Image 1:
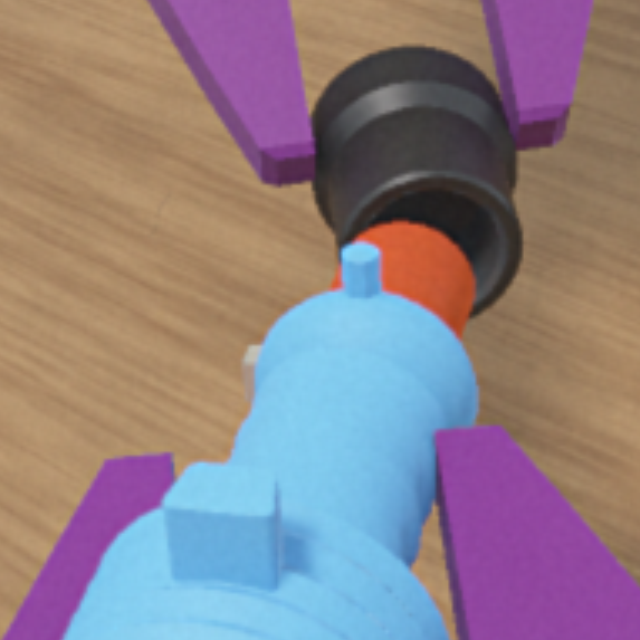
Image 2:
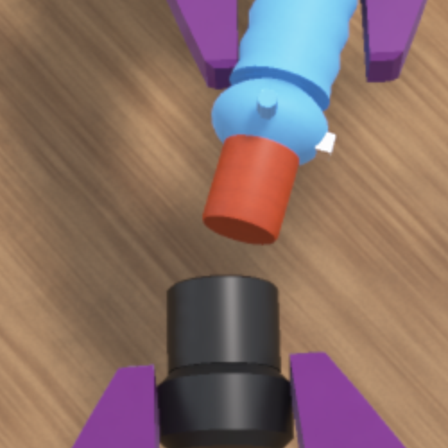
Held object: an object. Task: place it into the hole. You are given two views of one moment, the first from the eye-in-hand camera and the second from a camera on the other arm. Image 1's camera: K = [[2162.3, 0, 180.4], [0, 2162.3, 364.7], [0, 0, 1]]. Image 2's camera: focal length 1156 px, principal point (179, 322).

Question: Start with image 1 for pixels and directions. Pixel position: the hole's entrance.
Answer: (430, 254)

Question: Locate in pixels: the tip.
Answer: (408, 279)

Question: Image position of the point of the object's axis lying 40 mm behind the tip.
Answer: (295, 574)

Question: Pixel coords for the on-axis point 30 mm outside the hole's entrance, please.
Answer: (472, 454)

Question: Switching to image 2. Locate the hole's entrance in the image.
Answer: (222, 289)

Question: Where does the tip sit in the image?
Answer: (239, 230)

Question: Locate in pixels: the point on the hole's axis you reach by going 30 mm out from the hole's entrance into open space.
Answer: (218, 100)

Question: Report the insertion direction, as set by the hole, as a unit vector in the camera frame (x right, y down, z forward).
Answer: [0.01, 0.97, -0.24]

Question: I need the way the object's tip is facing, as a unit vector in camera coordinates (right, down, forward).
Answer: [-0.28, 0.94, -0.20]

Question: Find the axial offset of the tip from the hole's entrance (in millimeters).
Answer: 8.1 mm

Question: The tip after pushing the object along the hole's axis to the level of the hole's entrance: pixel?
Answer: (240, 284)

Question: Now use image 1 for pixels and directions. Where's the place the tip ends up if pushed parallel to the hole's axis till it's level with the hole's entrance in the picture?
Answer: (399, 231)

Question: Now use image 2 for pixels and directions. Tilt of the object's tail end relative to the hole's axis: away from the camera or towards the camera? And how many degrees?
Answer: towards, 1 degree

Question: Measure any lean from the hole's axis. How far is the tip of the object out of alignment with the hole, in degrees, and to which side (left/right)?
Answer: 17 degrees, left

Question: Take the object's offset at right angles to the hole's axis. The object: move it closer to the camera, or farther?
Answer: Farther
